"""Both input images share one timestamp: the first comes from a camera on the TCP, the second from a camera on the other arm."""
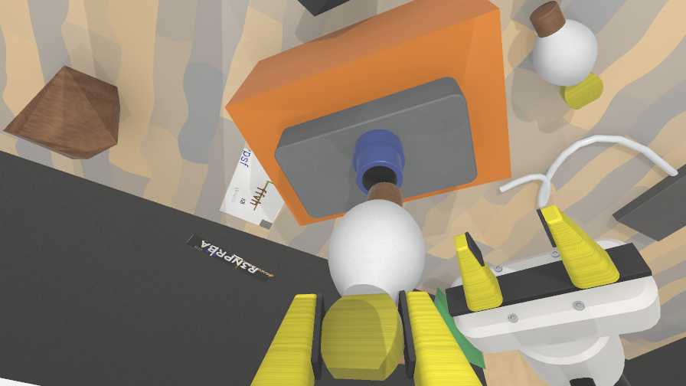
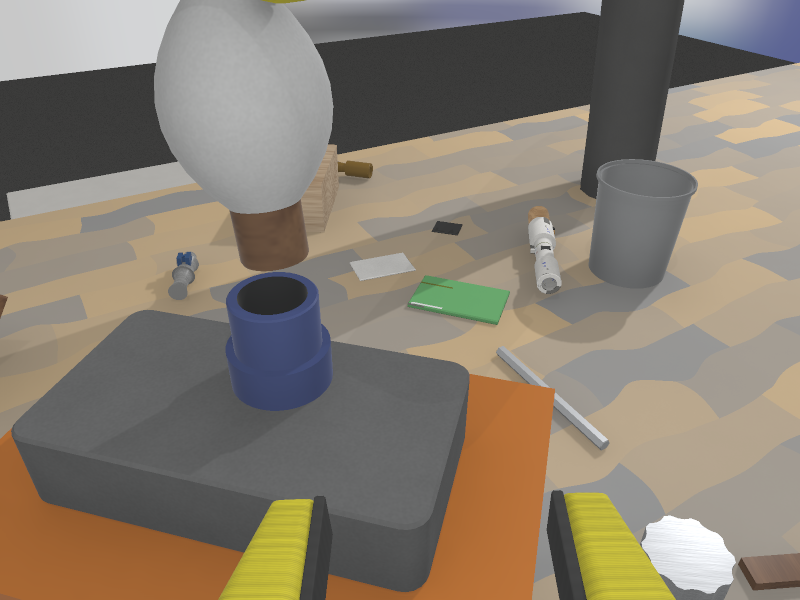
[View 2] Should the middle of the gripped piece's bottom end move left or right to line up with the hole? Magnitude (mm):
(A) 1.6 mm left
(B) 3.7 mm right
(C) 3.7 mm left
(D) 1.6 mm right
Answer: A

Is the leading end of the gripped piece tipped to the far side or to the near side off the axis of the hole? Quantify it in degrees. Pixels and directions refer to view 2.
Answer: near side, 8°

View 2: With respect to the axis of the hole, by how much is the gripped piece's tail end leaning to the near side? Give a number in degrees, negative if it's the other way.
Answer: -8

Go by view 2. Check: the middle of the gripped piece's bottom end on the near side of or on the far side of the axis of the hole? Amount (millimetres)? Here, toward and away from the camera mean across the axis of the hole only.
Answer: near side, 1.7 mm
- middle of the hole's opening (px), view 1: [379, 180]
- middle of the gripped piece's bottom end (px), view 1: [385, 195]
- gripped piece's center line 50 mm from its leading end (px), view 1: [369, 292]
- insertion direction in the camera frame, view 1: [0.06, -0.64, 0.76]
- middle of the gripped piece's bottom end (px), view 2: [275, 257]
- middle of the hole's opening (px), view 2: [272, 294]
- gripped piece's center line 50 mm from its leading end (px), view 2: [228, 8]
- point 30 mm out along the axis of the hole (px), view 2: [257, 172]
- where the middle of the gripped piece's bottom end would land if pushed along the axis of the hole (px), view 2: [280, 298]
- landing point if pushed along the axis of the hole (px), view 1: [384, 180]

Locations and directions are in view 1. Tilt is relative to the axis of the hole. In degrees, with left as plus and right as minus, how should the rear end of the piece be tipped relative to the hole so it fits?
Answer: -8°
